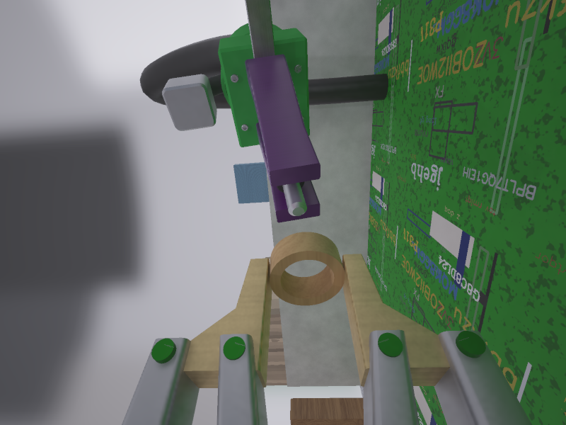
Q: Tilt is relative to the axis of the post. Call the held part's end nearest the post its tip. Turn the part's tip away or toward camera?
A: toward
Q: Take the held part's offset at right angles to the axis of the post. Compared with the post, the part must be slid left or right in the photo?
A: Right
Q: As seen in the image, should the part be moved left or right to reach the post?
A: Right
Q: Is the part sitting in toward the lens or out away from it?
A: in
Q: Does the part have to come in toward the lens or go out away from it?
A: out
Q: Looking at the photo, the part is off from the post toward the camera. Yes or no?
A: Yes
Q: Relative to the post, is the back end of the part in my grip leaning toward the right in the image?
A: No
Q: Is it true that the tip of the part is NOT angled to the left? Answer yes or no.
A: yes
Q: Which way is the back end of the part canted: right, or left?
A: It's canted left.
